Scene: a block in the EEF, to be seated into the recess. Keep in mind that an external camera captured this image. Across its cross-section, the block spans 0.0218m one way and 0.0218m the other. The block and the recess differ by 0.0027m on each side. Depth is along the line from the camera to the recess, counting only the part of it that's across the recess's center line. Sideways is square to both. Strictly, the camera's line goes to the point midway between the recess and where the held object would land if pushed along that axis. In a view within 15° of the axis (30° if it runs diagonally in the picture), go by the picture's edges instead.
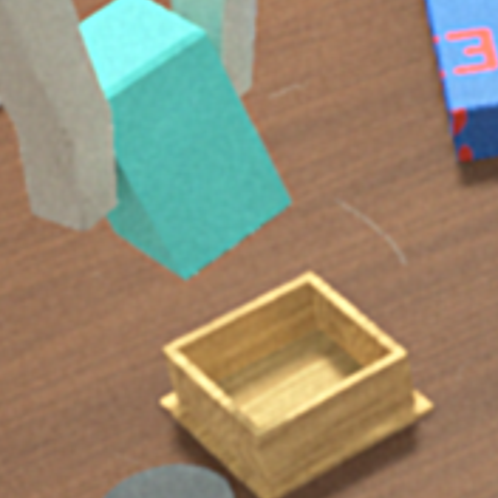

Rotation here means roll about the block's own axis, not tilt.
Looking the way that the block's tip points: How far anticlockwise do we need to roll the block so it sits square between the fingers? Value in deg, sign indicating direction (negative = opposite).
27
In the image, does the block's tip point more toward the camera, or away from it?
away
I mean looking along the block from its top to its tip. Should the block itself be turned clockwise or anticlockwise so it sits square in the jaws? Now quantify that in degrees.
27° anticlockwise
